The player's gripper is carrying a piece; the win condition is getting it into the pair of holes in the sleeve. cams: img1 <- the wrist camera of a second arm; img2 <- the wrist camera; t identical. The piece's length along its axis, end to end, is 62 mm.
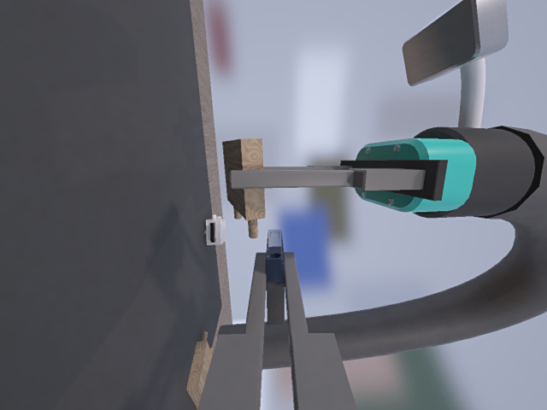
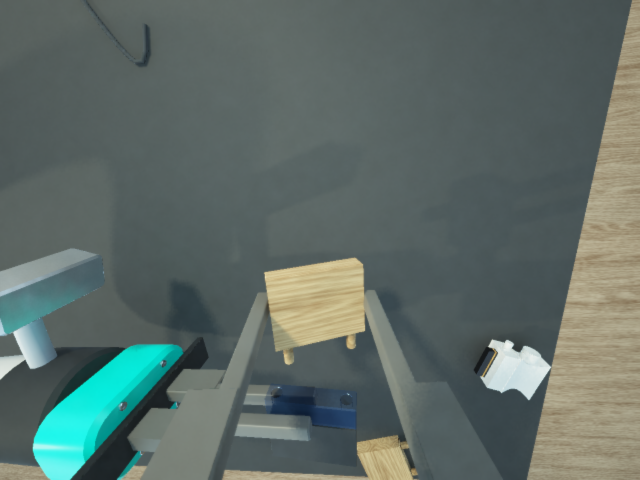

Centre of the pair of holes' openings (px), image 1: (274, 242)
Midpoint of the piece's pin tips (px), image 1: (244, 226)
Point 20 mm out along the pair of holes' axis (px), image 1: (274, 216)
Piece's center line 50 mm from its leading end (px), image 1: (240, 158)
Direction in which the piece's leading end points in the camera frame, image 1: [0.03, 0.96, 0.26]
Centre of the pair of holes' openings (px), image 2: (310, 395)
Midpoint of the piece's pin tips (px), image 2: (321, 353)
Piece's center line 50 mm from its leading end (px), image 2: (315, 286)
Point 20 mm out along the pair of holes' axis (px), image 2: (309, 369)
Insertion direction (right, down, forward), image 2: [0.04, 0.95, 0.30]
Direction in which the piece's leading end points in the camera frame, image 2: [0.07, 0.96, 0.28]
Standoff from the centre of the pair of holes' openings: 11 mm
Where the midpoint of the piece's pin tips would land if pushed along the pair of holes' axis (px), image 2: (322, 367)
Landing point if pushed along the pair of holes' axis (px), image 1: (245, 240)
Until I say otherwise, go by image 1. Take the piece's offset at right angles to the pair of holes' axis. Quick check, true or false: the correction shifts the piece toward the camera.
True
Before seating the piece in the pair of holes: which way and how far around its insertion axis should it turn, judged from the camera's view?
clockwise 23°
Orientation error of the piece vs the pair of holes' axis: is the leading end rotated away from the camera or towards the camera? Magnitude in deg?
Away, 2°
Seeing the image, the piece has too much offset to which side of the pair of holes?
The left
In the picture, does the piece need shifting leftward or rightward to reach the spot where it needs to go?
It needs shifting rightward.
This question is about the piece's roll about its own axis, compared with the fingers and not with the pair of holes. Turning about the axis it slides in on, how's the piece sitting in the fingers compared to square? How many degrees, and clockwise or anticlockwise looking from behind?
13 degrees anticlockwise
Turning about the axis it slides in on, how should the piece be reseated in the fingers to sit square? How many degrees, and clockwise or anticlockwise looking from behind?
13 degrees clockwise
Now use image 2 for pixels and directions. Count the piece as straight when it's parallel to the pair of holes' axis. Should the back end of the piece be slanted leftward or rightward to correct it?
It should be slanted rightward.
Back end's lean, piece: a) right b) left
b
